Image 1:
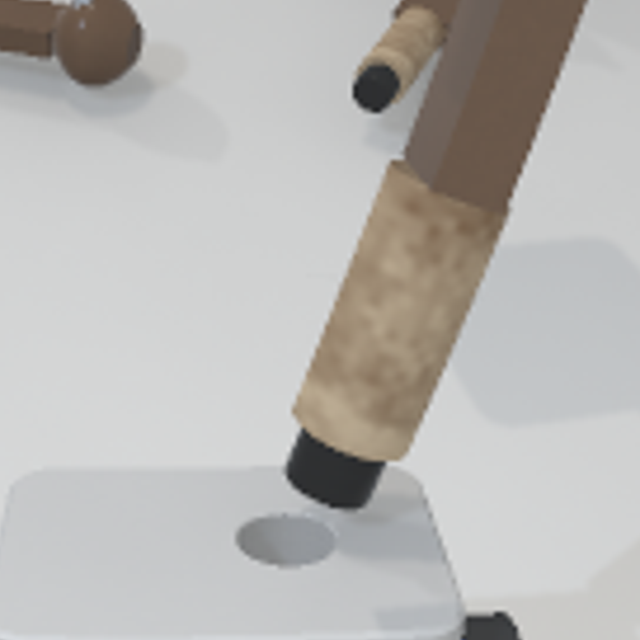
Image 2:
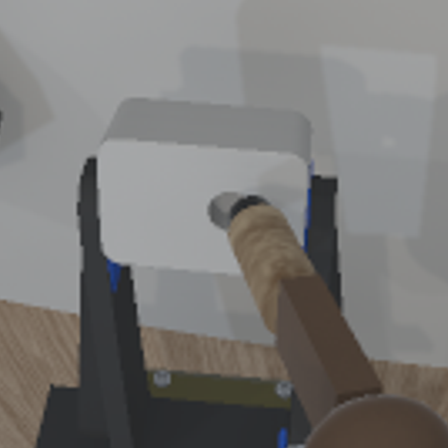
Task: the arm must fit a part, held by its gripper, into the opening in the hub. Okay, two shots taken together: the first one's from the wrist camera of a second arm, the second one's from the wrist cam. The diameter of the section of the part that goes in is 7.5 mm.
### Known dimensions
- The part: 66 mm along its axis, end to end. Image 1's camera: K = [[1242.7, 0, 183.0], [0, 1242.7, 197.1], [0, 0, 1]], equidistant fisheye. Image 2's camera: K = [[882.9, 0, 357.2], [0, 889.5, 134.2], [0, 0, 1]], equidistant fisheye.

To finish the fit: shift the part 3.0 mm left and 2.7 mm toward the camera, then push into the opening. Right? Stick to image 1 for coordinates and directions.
No. Swing the part's back end 19 degrees left and 5 degrees toward the camera, pivoting on its leading end. Then make that move, and guide it straight in.
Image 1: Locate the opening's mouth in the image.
(287, 537)
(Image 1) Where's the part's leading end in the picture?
(326, 486)
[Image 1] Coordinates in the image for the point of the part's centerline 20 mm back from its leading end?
(419, 263)
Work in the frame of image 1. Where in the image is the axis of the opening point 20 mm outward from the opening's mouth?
(295, 309)
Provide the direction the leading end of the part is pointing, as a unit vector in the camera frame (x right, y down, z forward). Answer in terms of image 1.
[-0.32, 0.92, 0.23]
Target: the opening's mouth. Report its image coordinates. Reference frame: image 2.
(231, 213)
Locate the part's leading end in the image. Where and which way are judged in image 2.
(249, 214)
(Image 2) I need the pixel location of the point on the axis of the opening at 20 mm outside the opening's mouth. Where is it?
(218, 286)
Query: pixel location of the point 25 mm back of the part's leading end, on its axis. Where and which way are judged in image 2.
(293, 303)
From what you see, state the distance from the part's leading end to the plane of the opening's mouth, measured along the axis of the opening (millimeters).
3.4
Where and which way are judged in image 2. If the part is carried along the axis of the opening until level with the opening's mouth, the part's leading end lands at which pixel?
(251, 203)
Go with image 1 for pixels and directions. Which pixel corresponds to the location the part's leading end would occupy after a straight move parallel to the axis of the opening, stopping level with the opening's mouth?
(324, 521)
